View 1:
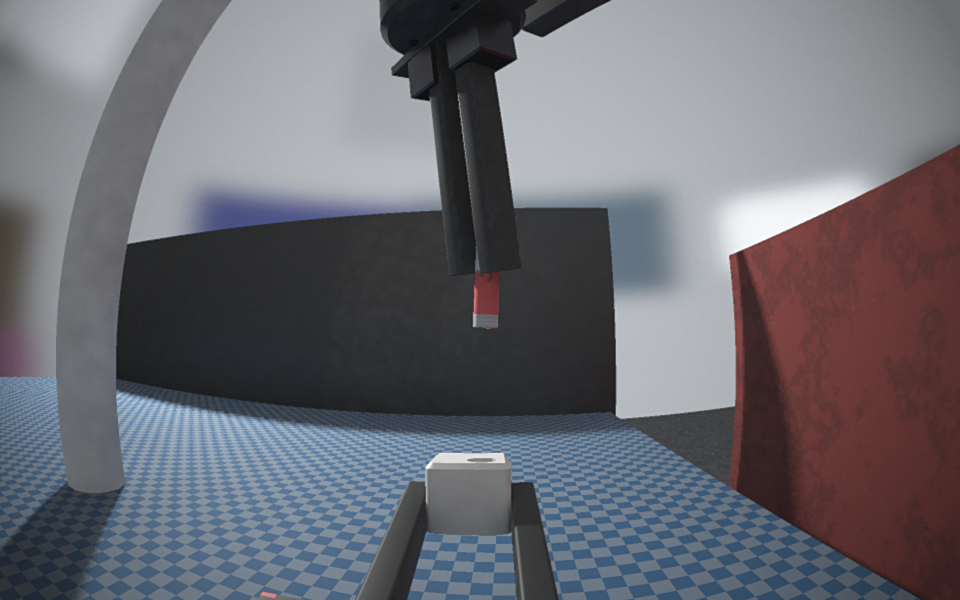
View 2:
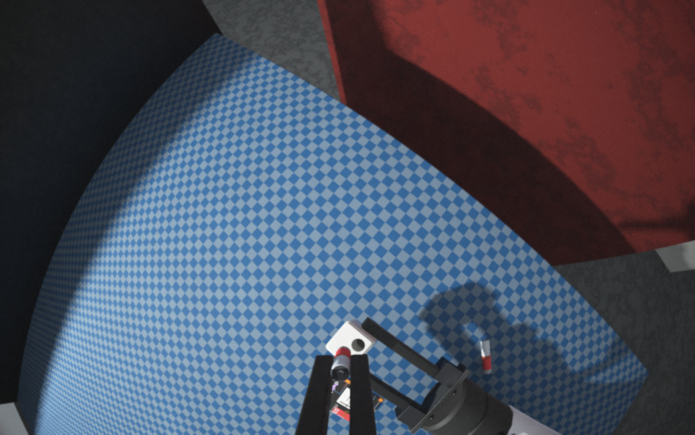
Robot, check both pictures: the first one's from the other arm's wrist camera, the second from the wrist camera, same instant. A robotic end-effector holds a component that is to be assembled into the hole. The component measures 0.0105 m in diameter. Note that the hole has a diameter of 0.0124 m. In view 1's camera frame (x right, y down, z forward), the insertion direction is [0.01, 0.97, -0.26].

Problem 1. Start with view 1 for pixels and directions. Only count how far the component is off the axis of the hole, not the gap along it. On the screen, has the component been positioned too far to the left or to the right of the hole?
It has been positioned too far to the right.
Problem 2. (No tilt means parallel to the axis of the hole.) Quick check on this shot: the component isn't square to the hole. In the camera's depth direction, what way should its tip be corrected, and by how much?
Toward the camera, 12°
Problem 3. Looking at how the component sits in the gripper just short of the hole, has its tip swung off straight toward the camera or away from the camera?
Its tip has swung 12° away from the camera.
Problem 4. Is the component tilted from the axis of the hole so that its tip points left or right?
Left
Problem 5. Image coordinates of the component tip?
[485, 327]
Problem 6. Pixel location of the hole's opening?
[481, 460]
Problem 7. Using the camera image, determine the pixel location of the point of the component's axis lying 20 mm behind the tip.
[487, 281]
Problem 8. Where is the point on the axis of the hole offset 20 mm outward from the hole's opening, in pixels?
[481, 412]
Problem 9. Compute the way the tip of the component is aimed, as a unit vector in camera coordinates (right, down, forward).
[-0.04, 1.00, -0.06]
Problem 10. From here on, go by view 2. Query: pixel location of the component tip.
[343, 352]
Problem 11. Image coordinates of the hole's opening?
[358, 345]
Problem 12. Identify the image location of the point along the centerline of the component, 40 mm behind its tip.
[340, 371]
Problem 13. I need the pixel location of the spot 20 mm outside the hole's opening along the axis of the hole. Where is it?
[353, 348]
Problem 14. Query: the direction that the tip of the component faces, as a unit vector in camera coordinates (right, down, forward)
[0.02, 0.23, 0.97]
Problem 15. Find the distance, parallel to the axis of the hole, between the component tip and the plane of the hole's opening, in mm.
56.1 mm
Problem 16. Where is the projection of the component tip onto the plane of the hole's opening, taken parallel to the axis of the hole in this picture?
[358, 342]
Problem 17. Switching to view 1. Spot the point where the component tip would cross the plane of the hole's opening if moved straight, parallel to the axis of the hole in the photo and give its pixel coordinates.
[486, 459]
